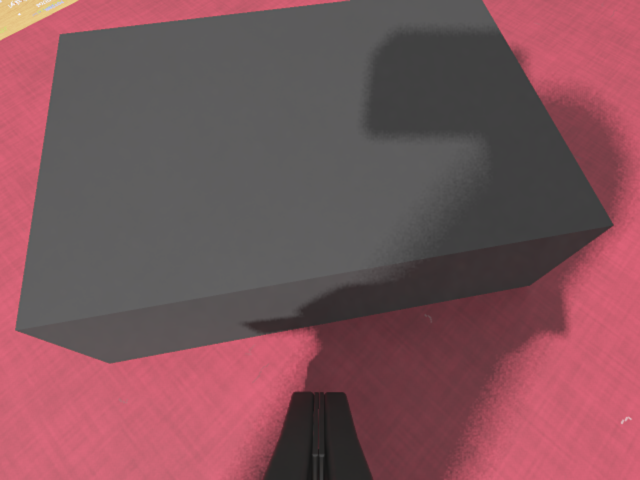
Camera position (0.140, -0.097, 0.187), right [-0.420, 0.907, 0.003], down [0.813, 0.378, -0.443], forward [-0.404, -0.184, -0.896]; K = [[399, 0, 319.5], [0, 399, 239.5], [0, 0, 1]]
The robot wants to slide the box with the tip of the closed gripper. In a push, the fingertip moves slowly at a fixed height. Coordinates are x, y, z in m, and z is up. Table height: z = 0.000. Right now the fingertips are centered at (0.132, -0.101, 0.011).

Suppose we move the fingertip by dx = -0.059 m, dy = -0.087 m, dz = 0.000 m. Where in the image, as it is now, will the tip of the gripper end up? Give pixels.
(211, 218)

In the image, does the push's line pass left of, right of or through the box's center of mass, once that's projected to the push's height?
Left of it

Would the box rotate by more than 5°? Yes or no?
Yes
